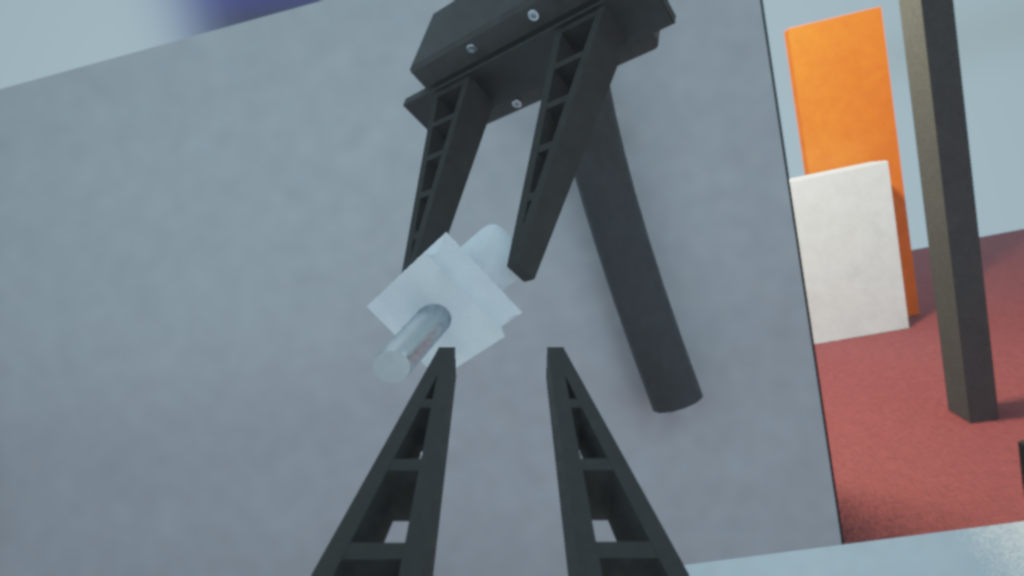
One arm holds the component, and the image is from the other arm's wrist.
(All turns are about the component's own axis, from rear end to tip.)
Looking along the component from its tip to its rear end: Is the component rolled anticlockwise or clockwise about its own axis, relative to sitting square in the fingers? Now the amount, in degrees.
18° anticlockwise
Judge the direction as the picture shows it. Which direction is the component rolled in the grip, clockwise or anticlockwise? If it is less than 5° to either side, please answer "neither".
anticlockwise
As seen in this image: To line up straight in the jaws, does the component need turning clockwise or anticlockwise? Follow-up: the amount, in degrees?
18° clockwise
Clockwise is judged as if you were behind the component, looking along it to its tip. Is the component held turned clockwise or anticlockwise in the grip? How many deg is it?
18° clockwise
